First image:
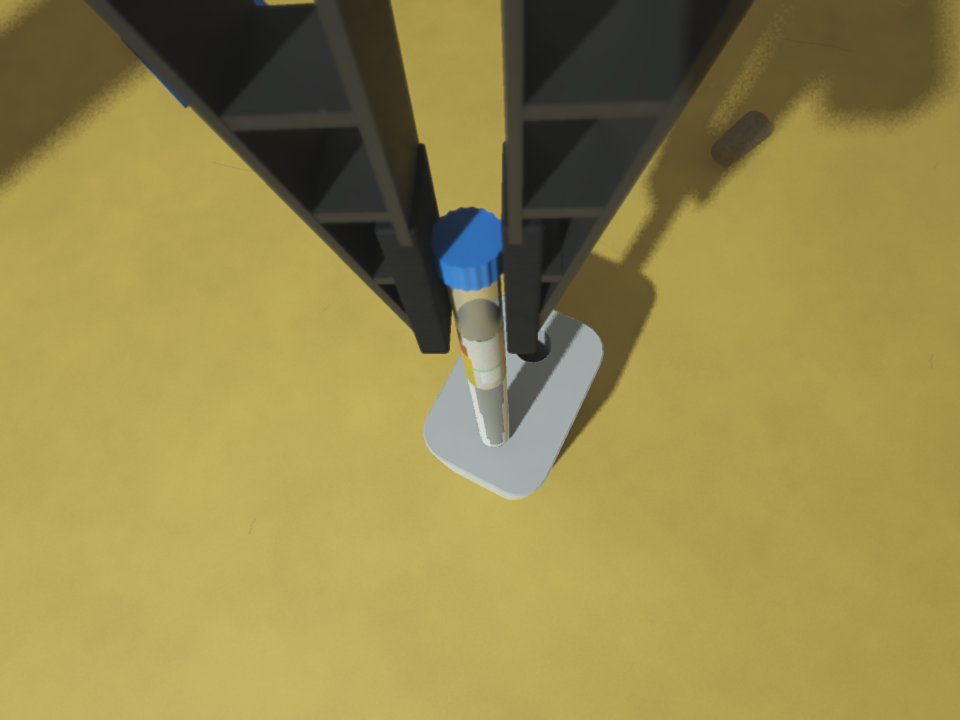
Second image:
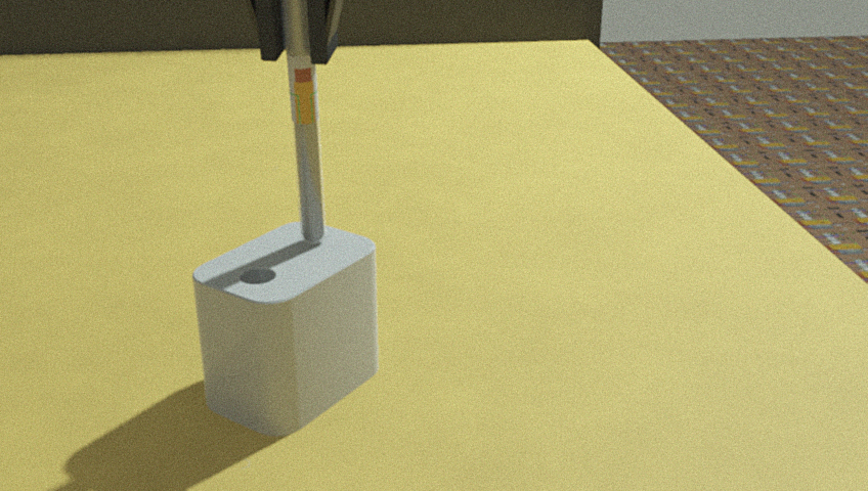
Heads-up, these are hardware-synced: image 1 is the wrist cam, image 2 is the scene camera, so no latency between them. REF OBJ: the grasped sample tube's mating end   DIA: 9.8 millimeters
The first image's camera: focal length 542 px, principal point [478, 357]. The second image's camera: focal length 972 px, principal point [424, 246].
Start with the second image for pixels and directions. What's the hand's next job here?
Swing the grasped sample tube's top 9° away from the camera, pivoting on its bottom. Shift the grasped sample tube 22 mm left and 27 mm towards the camera. Then push it straight in.
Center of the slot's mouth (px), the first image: [532, 344]
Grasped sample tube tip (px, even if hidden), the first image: [495, 433]
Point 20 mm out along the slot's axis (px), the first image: [536, 325]
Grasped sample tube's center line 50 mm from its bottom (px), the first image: [486, 373]
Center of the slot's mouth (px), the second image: [257, 275]
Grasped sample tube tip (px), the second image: [313, 237]
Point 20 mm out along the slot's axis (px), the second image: [253, 225]
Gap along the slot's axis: 2 mm
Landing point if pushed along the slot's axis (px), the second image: [313, 241]
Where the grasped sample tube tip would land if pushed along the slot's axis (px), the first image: [495, 434]

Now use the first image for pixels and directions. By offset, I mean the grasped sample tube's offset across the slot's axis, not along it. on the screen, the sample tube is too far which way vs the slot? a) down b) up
a

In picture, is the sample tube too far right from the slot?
No

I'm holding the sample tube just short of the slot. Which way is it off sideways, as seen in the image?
Left.
